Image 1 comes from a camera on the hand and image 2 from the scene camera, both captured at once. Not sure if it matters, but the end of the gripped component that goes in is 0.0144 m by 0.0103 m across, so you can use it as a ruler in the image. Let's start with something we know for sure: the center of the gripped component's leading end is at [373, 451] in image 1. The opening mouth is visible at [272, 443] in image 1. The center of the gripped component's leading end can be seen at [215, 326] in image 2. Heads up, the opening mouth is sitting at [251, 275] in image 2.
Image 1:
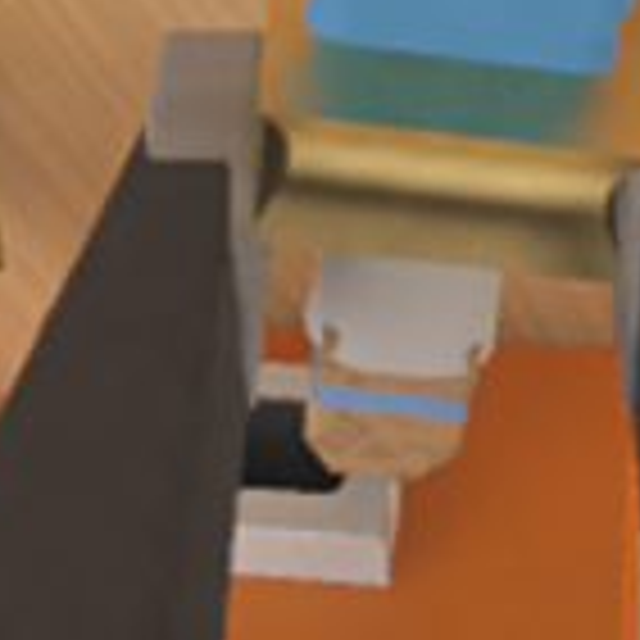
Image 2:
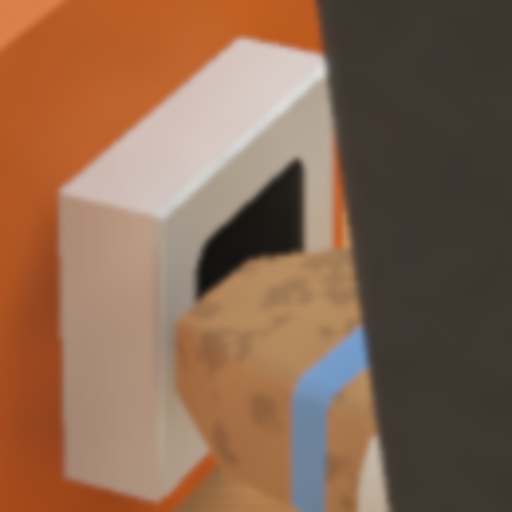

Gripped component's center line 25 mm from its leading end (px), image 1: [412, 266]
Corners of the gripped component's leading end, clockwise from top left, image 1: [330, 423], [417, 432], [416, 480], [328, 471]
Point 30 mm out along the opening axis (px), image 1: [248, 234]
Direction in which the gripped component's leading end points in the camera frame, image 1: [-0.16, 0.75, 0.64]
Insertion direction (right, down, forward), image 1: [0.01, 0.72, 0.70]
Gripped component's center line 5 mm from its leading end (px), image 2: [278, 354]
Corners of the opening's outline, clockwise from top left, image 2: [199, 253], [301, 158], [301, 296], [200, 396]
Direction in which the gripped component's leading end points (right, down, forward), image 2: [-0.83, -0.30, 0.47]
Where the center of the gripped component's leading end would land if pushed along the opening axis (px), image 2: [176, 316]
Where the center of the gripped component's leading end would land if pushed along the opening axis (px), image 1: [374, 469]
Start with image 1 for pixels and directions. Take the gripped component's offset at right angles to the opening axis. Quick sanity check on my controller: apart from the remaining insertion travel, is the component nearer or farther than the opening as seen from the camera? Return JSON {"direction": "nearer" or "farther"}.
{"direction": "nearer"}
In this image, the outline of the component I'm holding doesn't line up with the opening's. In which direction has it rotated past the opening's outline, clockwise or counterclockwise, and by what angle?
Counterclockwise, 6°.
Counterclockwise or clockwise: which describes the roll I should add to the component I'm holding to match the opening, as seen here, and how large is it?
Clockwise, 6°.
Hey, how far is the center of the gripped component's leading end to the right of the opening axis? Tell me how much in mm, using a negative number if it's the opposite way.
10
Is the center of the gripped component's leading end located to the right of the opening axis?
Yes
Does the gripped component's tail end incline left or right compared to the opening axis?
Right
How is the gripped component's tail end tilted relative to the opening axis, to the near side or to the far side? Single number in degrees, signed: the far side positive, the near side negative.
3
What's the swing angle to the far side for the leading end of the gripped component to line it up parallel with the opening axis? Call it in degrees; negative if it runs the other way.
3
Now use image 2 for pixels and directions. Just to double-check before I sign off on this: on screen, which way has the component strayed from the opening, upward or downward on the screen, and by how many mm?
Downward, 4 mm
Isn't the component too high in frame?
No
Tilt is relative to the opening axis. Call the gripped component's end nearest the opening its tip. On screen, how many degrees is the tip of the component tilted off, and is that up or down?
9°, up
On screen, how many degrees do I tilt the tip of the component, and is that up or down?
9°, down
